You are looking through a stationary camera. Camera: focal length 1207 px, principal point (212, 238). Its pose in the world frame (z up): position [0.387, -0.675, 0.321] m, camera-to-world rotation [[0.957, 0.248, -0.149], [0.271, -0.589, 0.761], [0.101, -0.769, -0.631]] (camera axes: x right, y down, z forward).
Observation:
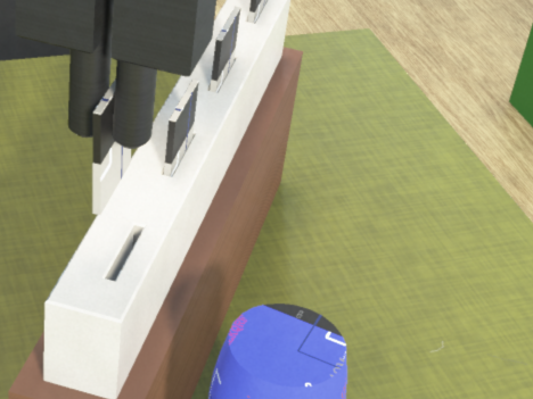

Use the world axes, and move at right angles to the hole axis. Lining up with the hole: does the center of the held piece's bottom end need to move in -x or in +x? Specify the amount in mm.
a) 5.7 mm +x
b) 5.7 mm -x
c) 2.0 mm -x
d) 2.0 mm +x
a

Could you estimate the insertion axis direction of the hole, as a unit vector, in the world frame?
[0.00, 0.00, -1.00]

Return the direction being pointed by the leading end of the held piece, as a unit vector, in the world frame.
[0.03, 0.03, -1.00]

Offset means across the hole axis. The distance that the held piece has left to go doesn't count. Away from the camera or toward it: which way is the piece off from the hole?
away

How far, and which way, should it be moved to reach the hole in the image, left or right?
4.5 mm right

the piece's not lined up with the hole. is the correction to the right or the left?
to the right

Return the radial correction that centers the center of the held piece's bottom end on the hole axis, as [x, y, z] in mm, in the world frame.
[5.7, -3.1, 0.0]

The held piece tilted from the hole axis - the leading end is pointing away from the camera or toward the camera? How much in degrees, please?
Away, 1°

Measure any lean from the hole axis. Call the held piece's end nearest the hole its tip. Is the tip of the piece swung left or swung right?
It's swung right.

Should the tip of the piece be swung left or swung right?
It should be swung left.

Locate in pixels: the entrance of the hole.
(124, 250)

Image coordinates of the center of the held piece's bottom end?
(112, 188)

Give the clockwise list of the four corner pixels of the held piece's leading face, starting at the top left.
(123, 162), (130, 163), (100, 215), (93, 214)

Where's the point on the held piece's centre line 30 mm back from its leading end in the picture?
(113, 94)

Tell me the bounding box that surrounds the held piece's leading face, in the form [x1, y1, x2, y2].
[93, 162, 130, 215]

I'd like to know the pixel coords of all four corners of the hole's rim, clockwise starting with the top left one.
(134, 223), (144, 225), (115, 280), (104, 277)

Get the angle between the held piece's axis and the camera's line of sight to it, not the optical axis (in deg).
52°

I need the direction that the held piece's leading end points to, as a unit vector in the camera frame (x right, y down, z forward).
[-0.06, 0.76, 0.65]

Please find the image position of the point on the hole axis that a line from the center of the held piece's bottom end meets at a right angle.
(128, 199)

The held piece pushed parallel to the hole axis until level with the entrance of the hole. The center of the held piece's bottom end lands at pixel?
(109, 239)

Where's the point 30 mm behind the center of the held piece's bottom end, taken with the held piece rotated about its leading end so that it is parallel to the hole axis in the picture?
(118, 93)

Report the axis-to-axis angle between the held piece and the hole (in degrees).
2°
